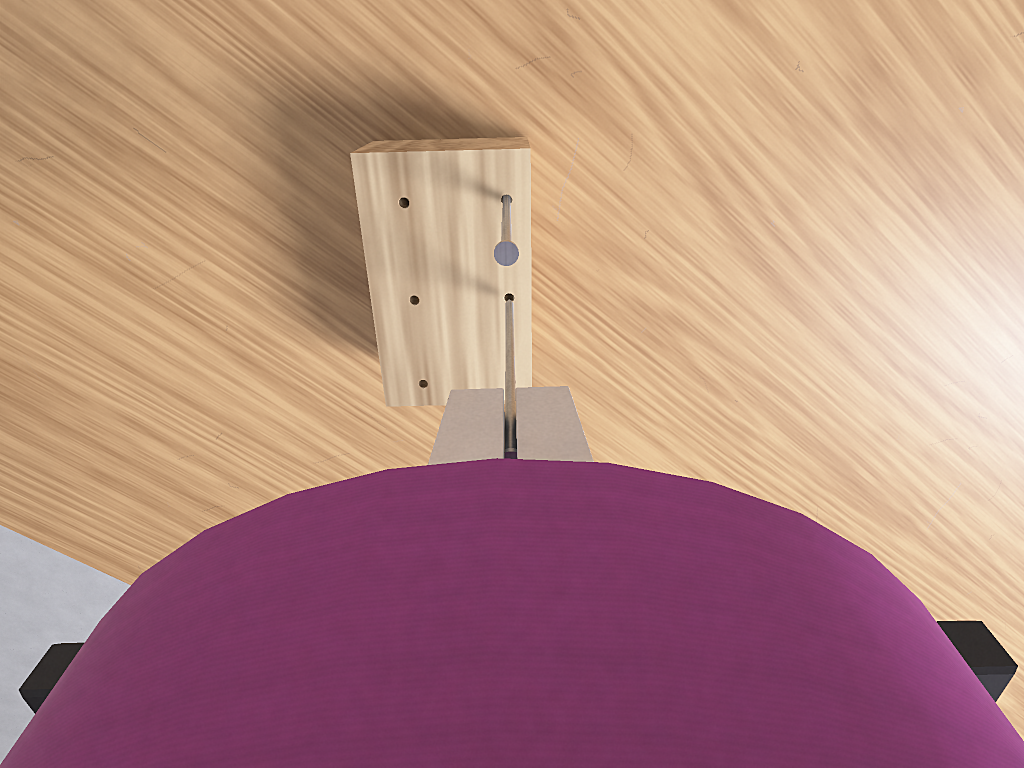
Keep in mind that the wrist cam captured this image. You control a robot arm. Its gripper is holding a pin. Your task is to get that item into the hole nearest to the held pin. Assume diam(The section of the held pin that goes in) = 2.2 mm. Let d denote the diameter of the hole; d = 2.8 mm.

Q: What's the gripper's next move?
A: It's lined up and straight, so slide it straight in.
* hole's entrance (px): (508, 298)
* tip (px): (509, 299)
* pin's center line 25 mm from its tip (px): (509, 333)
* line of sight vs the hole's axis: 20°
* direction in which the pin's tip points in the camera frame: [0.00, -0.47, 0.88]
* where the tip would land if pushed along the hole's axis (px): (509, 297)
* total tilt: 0°
